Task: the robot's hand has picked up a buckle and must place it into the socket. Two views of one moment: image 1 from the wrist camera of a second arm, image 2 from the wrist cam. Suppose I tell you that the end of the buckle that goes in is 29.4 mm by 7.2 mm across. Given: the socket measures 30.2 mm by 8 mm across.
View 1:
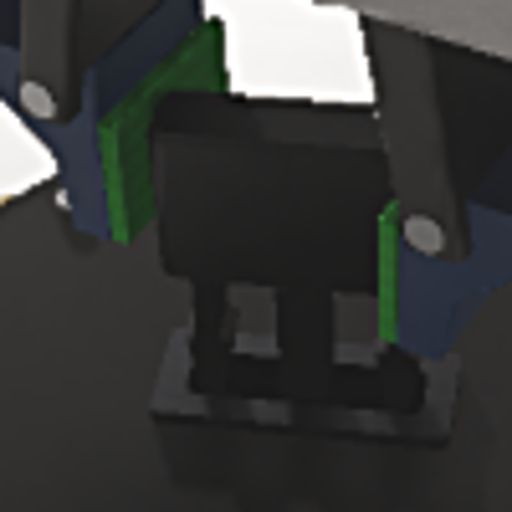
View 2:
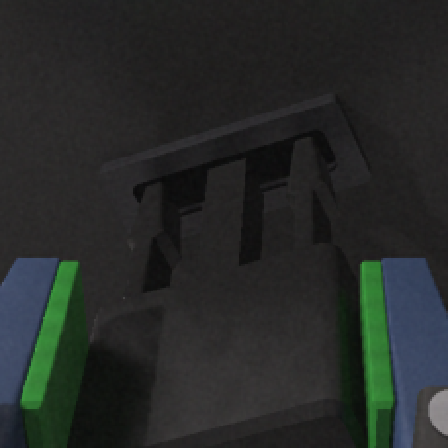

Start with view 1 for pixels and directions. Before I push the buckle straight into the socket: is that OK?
Yes. It's lined up and straight, so slide it straight in.

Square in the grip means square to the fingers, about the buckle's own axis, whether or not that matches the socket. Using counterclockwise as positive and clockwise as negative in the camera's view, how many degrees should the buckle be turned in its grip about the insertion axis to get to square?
-21°

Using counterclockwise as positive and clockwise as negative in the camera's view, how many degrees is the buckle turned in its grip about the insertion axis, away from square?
+21°

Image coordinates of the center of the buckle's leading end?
(308, 382)

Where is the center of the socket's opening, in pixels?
(306, 381)

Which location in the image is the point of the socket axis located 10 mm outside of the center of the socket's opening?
(304, 323)

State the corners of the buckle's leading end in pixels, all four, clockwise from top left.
(211, 353), (416, 372), (408, 412), (200, 392)

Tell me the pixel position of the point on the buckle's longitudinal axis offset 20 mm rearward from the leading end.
(303, 261)

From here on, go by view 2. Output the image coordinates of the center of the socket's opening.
(234, 177)

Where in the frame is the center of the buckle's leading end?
(236, 179)

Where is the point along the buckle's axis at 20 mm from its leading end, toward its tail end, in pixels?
(226, 301)

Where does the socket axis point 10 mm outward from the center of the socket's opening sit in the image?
(229, 233)

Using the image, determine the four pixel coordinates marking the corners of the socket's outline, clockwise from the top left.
(129, 186), (321, 127), (340, 169), (151, 225)

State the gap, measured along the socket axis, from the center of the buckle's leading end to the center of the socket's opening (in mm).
0

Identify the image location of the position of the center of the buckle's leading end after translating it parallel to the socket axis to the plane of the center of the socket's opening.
(236, 178)

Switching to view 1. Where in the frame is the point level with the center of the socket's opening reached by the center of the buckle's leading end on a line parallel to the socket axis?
(308, 383)
